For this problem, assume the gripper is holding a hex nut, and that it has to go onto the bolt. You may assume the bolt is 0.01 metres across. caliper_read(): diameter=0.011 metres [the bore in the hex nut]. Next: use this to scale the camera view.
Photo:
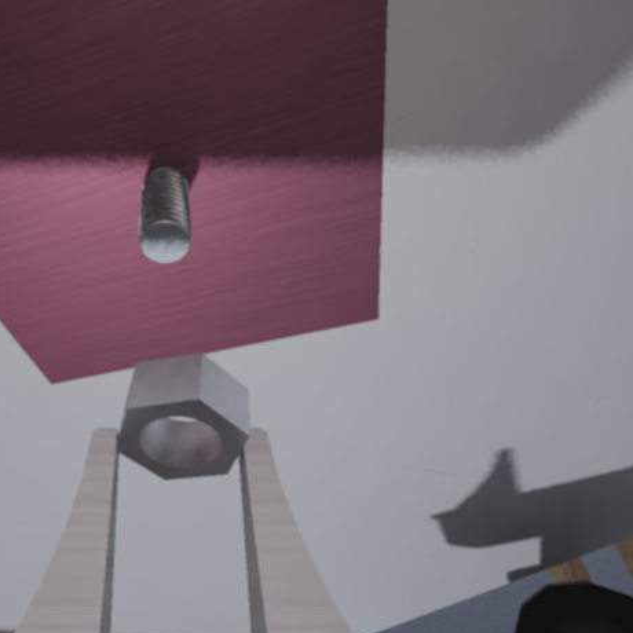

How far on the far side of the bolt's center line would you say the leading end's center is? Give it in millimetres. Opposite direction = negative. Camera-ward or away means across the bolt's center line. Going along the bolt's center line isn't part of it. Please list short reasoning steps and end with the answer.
Leading end at (184, 396), bolt at (165, 243)
Gap along the axis ≈ 35.2 mm
Pushed straight on, it lands at (180, 243)
Its miss has a component of 0.5 px to the far side
Scale that way ≈ 4.44 px/mm
Offset = 0.5 / 4.44 = 0.1 mm
Answer: 0.1
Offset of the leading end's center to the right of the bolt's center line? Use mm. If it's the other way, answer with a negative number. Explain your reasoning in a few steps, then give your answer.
Leading end at (184, 396), bolt at (165, 243)
Gap along the axis ≈ 35.2 mm
Pushed straight on, it lands at (180, 243)
Its miss has a component of 15.8 px right
Scale that way ≈ 5.37 px/mm
Offset = 15.8 / 5.37 = 2.9 mm
Answer: 2.9
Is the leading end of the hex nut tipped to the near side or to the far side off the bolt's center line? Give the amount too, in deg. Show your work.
Leading end at (184, 396)
10 mm back along its center line: (179, 452)
If it were straight, that would be at (186, 457)
The difference has a component of 4.2 px to the near side
At about 3.8 px/mm, that's 4.2 / 3.8 = 1.1 mm
Its back end leans asin(1.1 / 10) = 6° that way, so its leading end points to the far side
Answer: 6° to the far side
